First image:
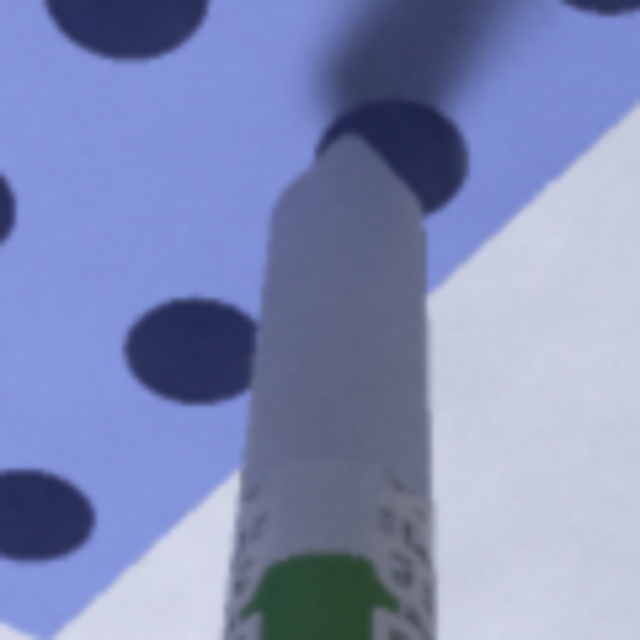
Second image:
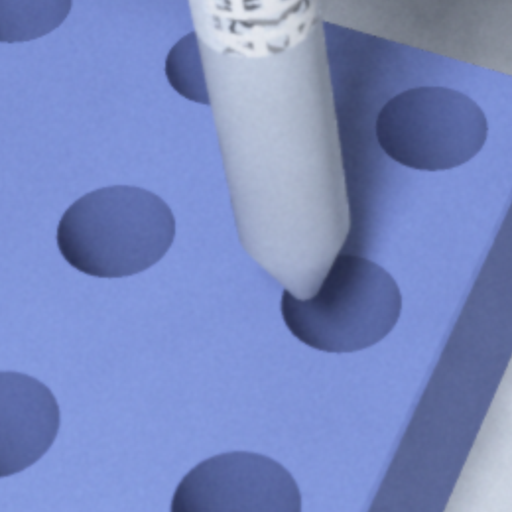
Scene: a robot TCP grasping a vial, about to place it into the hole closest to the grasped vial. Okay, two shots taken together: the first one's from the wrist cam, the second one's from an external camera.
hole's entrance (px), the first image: (391, 163)
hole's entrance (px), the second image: (341, 303)
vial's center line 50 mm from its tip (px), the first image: (337, 468)
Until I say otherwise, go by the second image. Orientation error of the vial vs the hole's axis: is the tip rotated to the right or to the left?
right
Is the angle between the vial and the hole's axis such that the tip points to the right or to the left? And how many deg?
right, 3.9°
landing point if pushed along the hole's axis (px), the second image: (305, 295)
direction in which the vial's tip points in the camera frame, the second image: [0.04, 0.68, 0.74]
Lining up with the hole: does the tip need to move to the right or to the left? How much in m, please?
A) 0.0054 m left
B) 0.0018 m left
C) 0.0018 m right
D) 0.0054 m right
D
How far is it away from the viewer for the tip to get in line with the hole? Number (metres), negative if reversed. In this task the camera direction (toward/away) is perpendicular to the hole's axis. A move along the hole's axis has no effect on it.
-0.0019
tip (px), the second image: (304, 289)
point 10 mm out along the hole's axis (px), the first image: (396, 219)
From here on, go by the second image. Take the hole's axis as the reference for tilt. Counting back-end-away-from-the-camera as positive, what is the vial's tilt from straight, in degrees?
3.5 degrees
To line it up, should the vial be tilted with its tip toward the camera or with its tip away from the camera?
Tilt it 3.5° with its tip away from the camera.
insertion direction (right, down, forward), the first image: [-0.01, -0.48, 0.88]
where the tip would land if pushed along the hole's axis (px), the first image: (350, 142)
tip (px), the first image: (350, 150)
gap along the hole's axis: 0.0015 m
